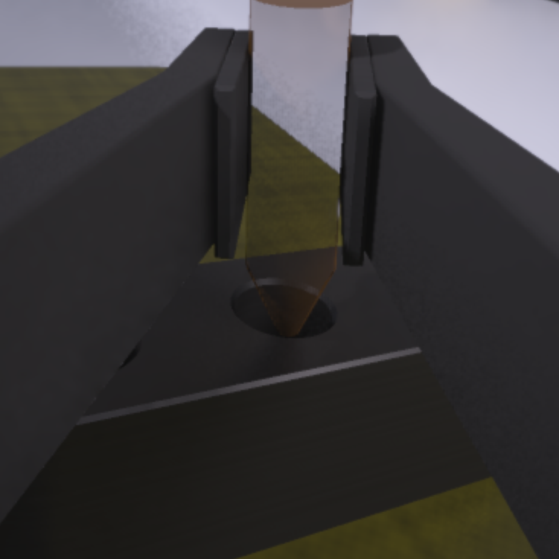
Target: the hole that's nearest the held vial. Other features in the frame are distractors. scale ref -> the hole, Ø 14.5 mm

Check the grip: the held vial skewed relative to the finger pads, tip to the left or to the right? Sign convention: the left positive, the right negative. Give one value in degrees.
0

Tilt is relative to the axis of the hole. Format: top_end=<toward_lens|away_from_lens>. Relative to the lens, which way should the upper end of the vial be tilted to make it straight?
top_end=away_from_lens

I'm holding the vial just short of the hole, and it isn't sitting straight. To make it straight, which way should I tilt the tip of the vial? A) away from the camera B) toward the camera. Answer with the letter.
B

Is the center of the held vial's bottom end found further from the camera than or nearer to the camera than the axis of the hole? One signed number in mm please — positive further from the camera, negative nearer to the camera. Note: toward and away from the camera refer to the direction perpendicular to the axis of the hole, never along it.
-6.4

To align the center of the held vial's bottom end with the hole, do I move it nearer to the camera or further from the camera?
further

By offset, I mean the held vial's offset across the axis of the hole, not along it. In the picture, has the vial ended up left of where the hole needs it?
No

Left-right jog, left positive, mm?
1.1 mm

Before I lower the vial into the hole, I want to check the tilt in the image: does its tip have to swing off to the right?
No

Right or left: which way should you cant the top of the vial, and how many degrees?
Right, 5 degrees
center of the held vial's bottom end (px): (287, 329)
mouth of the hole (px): (284, 306)
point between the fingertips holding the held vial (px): (297, 106)
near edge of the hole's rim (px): (279, 334)
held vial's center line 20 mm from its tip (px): (293, 202)
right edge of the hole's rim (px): (332, 314)
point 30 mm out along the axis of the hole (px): (313, 113)
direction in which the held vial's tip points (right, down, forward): [-0.02, 0.94, 0.35]
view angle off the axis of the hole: 59 deg

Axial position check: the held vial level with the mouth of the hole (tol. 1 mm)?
yes
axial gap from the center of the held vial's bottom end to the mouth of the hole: 0.3 mm
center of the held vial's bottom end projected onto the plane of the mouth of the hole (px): (287, 332)
